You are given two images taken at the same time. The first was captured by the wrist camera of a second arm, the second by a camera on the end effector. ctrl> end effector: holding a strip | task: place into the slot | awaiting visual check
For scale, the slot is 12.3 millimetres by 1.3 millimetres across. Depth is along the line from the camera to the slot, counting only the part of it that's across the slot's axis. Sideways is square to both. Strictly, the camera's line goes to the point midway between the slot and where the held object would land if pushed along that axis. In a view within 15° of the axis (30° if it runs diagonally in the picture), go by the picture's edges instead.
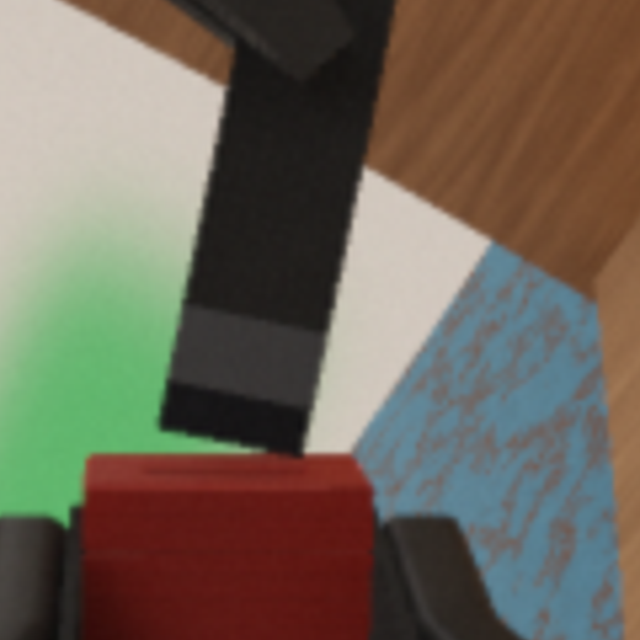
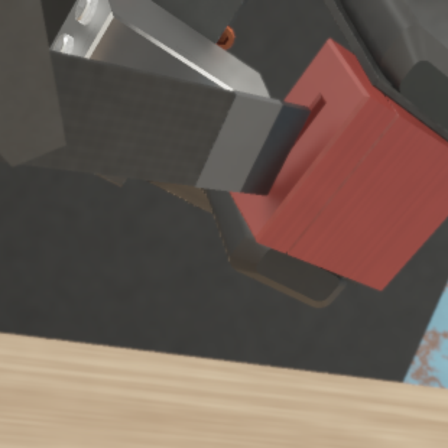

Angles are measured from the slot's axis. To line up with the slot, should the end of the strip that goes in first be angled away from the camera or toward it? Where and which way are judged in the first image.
away
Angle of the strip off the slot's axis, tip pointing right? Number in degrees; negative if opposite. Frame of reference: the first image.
-11.3
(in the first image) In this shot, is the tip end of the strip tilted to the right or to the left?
It's tilted to the left.
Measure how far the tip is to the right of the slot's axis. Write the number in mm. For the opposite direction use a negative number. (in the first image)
0.3
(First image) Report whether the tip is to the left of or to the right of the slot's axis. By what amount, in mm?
right, 0.3 mm
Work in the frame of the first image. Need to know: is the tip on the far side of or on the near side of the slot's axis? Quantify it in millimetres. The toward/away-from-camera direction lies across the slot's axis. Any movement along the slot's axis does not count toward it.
far side, 2.3 mm
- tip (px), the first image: [229, 444]
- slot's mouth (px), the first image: [225, 468]
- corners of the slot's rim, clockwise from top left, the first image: [145, 466], [303, 466], [305, 469], [145, 470]
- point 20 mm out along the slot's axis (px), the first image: [226, 208]
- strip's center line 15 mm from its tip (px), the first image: [268, 256]
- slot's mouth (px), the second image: [290, 141]
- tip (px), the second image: [286, 152]
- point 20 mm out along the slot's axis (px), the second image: [143, 64]
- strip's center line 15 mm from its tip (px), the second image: [172, 133]
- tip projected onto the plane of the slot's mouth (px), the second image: [295, 157]
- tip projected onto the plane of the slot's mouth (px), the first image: [229, 461]
